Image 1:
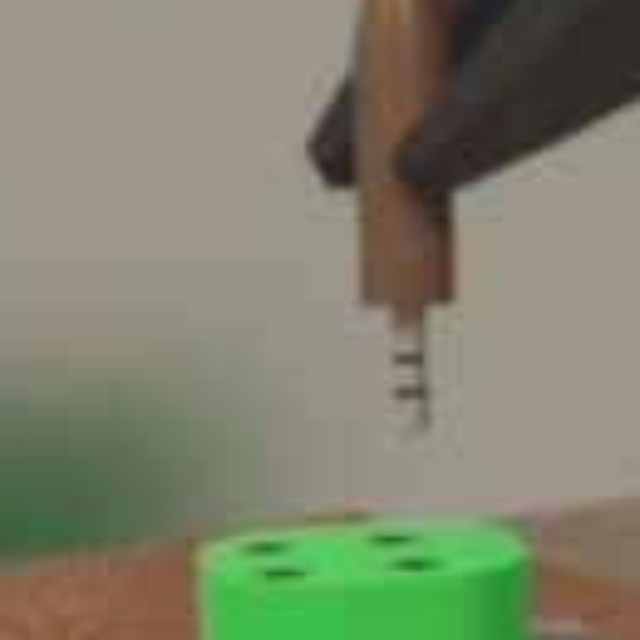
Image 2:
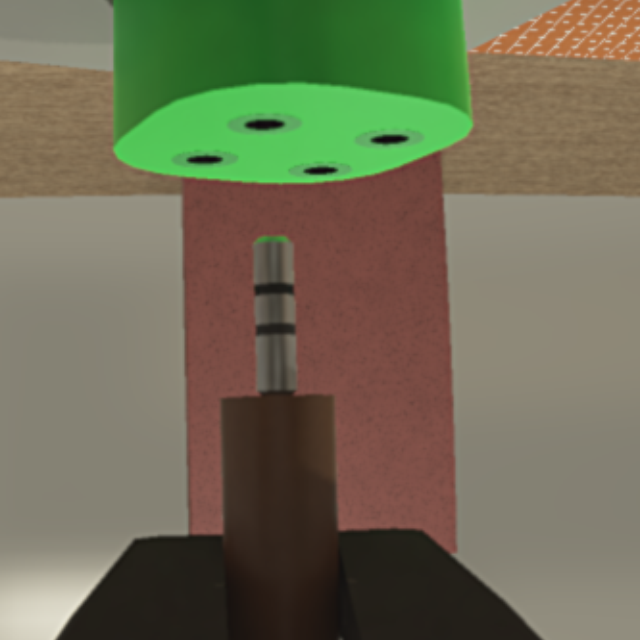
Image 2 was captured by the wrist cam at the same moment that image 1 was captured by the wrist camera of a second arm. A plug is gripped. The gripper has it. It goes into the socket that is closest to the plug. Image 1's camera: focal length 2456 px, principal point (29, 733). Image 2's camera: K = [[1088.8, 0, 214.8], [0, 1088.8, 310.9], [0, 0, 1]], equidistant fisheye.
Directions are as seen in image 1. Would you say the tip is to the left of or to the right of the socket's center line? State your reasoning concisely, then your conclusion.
Tip at (411, 434), socket at (393, 540)
Gap along the axis ≈ 11.3 mm
Pushed straight in, it lands at (414, 536)
Its miss has a component of 21.7 px to the right
Scale that way ≈ 9.28 px/mm
Offset = 21.7 / 9.28 = 2.3 mm
Final answer: right

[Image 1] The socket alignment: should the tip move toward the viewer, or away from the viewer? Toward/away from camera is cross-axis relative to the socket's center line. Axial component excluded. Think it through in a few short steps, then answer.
Image 1: tip at (411, 434), socket at (393, 540)
Image 2: tip at (272, 238), socket at (264, 124)
Let g be the gap along the axis, d the offset away from image 1's camera, and s the offset to the right in image 1
s ≈ 2.3 mm
In image 1 it looks 11.3 mm out along the axis: 0.98 g + 0.19 d = 11.3
In image 2 it looks 0.4 mm across the axis (right is positive): -0.8 d + 0.6 s = 0.4
Solving: g = 11.3 mm, d = 1.2 mm
Final answer: toward
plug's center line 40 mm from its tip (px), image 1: (400, 50)
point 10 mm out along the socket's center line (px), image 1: (390, 448)
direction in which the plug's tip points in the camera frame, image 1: [0.07, 0.96, 0.26]
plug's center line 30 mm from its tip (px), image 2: (281, 579)
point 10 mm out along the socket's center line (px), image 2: (268, 229)
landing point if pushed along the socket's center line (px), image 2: (268, 116)

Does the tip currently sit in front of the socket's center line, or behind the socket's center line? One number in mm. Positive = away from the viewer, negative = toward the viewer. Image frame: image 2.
-2.6

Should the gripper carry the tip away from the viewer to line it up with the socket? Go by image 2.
yes
